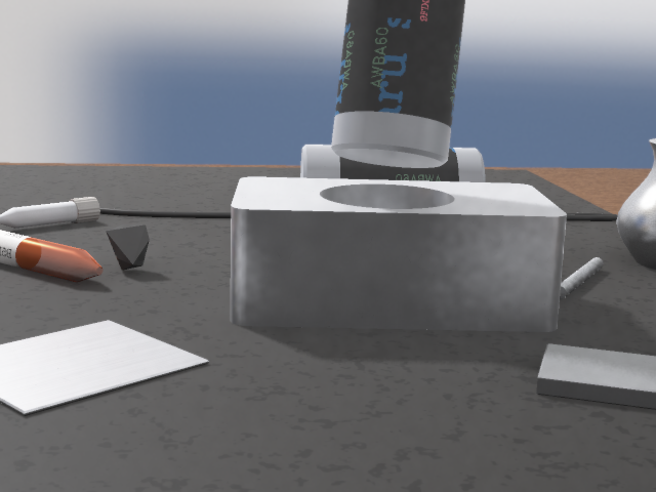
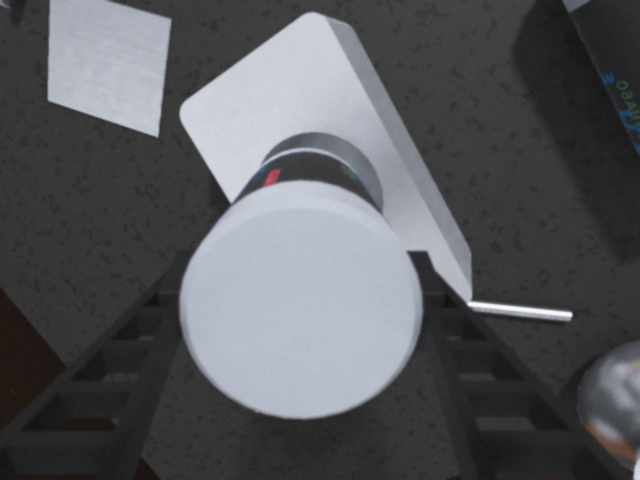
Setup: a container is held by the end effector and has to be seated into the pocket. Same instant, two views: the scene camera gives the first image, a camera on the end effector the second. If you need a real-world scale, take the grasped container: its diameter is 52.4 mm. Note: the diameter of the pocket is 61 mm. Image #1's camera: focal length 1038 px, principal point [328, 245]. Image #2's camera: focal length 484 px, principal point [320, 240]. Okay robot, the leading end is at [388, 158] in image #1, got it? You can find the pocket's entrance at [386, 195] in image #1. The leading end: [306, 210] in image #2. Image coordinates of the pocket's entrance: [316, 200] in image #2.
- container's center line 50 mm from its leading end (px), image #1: [401, 49]
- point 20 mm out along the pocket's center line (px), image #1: [388, 151]
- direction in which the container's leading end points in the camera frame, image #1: [-0.11, 0.99, -0.05]
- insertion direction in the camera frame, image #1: [-0.03, 0.97, 0.23]
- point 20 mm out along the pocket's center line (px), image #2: [303, 212]
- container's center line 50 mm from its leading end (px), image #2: [304, 244]
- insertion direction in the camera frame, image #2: [0.27, -0.33, 0.91]
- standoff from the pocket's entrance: 1.7 cm
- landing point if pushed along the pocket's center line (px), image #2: [317, 200]
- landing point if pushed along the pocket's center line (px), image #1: [387, 195]
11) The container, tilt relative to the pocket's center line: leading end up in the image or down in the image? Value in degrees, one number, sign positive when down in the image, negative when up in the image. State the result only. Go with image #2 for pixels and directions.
4
